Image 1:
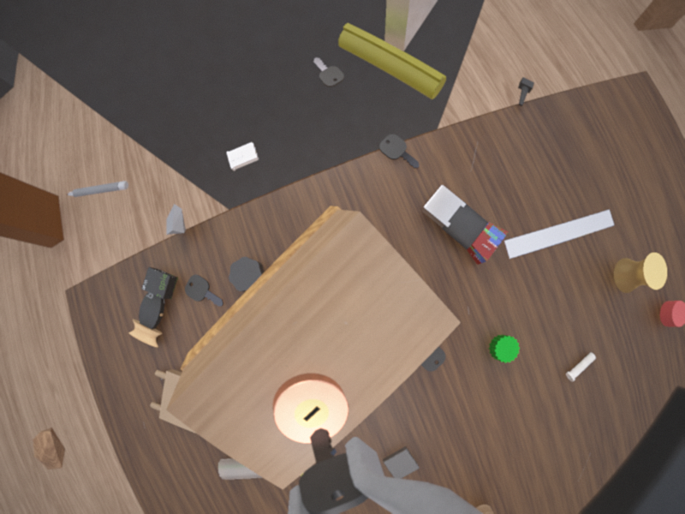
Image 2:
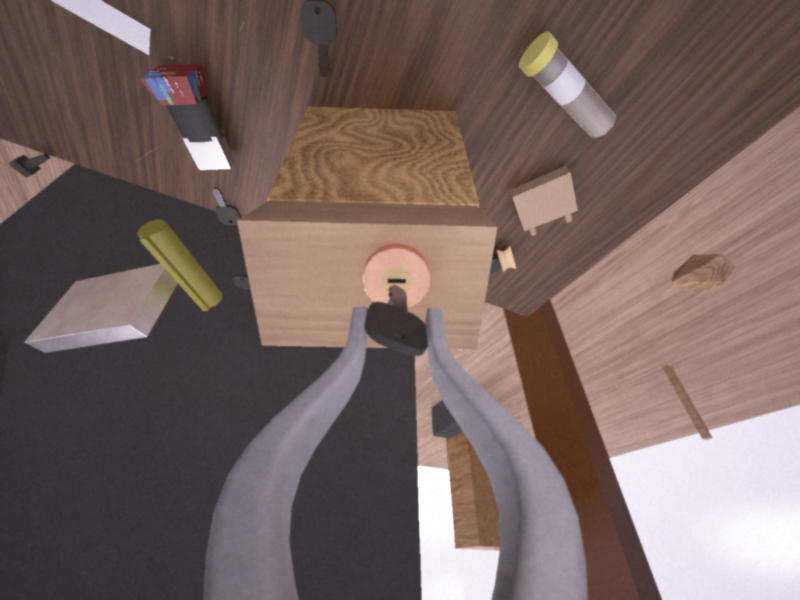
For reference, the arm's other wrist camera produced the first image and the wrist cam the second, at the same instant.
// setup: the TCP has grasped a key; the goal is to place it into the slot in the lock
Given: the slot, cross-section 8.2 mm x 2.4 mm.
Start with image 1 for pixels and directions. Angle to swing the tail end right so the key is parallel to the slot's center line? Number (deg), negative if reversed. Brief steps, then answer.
Leading end at (319, 430)
30 mm back along its center line: (334, 483)
If it were straight, that would be at (334, 482)
The difference has a component of 0.2 px right
At about 3.26 px/mm, that's 0.2 / 3.26 = 0.1 mm
Its tail end leans asin(0.1 / 30) = 0° that way
Final answer: 0

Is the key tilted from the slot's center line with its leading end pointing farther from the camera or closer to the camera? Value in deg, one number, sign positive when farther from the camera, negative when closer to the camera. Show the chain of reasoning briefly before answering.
If it were straight, the key would be seen about 36° from end-on
It's seen about 36° from end-on
Its tail end leans 36 - 36 = 0°
Final answer: 0

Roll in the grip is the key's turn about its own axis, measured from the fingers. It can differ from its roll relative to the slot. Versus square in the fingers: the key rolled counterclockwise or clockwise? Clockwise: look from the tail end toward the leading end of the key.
Clockwise

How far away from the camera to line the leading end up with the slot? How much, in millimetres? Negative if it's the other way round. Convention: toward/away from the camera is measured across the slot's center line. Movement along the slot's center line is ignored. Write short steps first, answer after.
Image 1: leading end at (319, 430), slot at (311, 413)
Image 2: leading end at (396, 287), slot at (396, 281)
Let g be the gap along the axis, d the offset away from image 1's camera, and s the offset to the right in image 1
s ≈ 1.0 mm
In image 1 it looks 7.0 mm out along the axis: 0.54 g + 0.84 d = 7.0
In image 2 it looks 2.9 mm out along the axis: 0.42 g - 0.74 d - 0.52 s = 2.9
Solving: g = 10.7 mm, d = 1.5 mm
Final answer: -1.5

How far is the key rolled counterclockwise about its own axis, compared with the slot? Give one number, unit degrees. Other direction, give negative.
-23

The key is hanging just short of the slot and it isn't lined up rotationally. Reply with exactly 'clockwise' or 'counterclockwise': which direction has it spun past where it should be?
clockwise
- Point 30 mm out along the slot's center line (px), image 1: (324, 460)
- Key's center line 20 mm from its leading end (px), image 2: (396, 311)
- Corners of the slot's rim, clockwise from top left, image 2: (387, 278), (405, 278), (405, 283), (387, 283)
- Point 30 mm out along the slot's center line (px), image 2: (396, 315)
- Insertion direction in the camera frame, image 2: [0.00, -0.47, 0.88]
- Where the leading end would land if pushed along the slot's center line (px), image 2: (396, 277)
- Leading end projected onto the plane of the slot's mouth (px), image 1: (314, 416)
